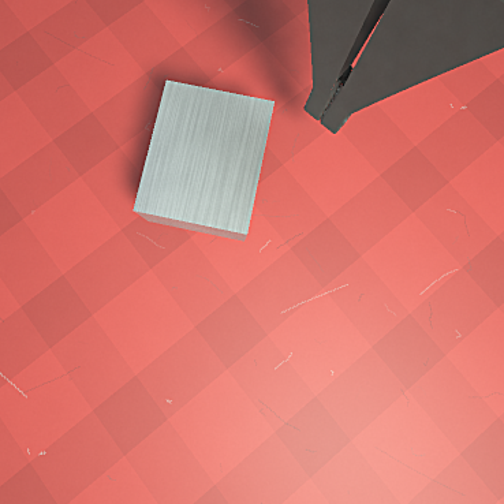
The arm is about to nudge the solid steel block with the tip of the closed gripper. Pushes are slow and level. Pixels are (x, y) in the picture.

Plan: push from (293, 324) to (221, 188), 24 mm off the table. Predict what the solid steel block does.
It slides along with almost no turn.

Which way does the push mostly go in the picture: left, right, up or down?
up
